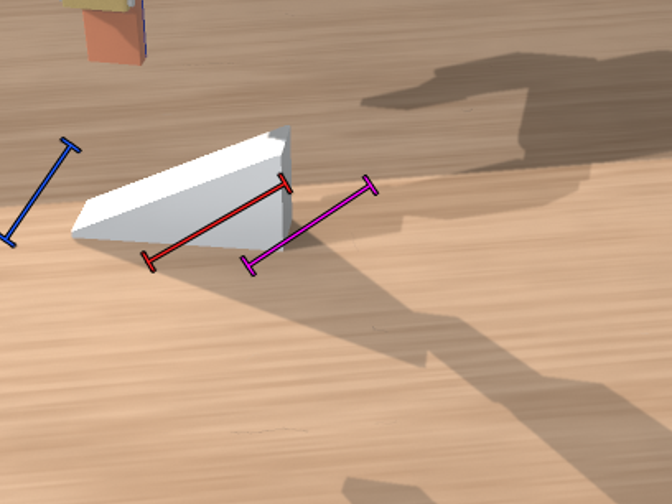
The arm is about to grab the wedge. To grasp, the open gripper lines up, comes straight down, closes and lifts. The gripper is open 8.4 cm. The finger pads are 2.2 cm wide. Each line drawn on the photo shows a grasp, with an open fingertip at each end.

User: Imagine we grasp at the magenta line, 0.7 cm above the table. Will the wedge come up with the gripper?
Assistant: No
